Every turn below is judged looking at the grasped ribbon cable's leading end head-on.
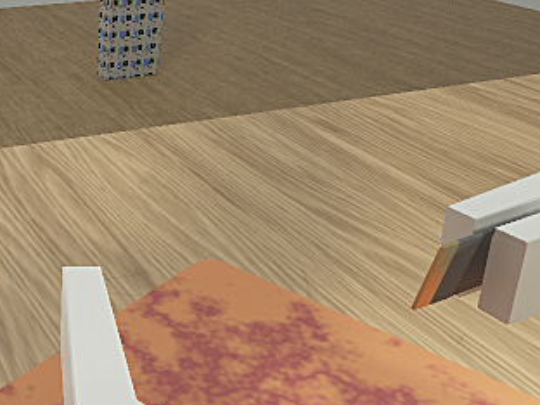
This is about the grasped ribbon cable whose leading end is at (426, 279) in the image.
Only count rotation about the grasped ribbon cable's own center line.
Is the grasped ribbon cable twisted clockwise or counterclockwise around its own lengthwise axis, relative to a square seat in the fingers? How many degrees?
15.2 degrees clockwise

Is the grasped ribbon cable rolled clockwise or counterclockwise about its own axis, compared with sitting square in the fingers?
Clockwise
